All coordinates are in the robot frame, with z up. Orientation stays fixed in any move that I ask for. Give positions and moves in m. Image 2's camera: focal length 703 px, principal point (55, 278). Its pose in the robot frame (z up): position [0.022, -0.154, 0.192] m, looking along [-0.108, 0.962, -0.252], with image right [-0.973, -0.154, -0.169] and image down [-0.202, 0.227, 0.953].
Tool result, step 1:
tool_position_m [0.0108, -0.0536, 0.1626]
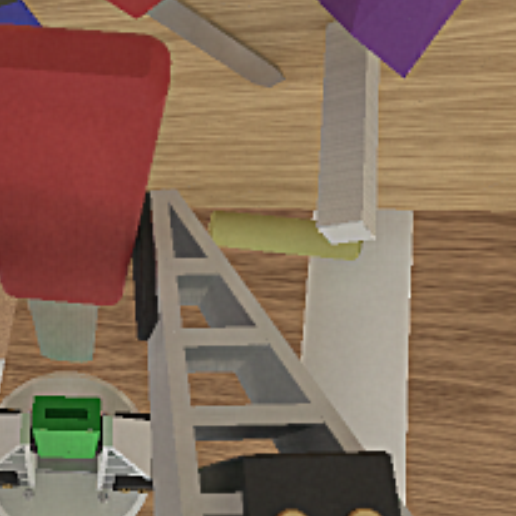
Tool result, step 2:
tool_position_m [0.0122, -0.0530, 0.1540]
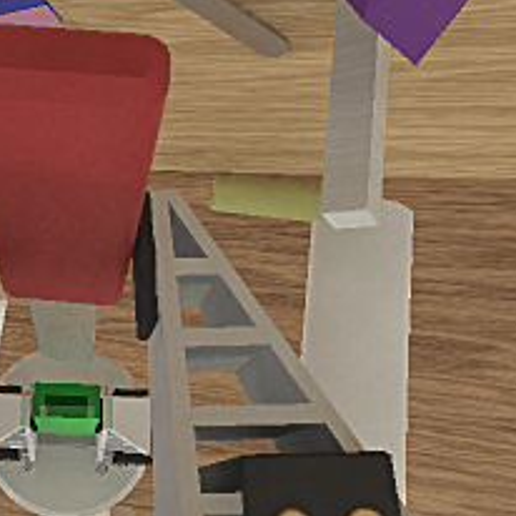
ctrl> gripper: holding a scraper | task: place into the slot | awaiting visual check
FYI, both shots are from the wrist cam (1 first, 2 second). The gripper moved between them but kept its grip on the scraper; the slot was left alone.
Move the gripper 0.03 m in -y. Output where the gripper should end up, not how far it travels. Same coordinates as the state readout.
[0.0122, -0.0830, 0.1540]
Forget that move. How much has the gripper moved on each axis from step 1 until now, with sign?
[0.0014, 0.0006, -0.0086]
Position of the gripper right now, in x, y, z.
[0.0122, -0.0530, 0.1540]
